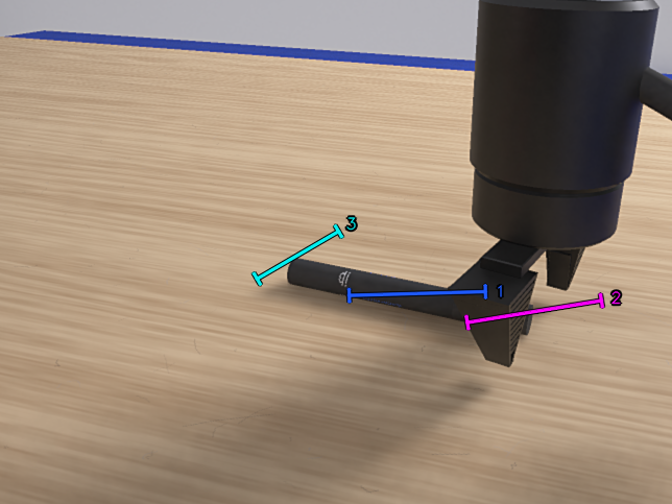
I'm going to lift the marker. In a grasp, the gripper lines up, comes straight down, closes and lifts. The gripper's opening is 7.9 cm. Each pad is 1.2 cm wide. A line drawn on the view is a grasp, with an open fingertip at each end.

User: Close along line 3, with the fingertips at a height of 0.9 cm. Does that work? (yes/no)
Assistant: no
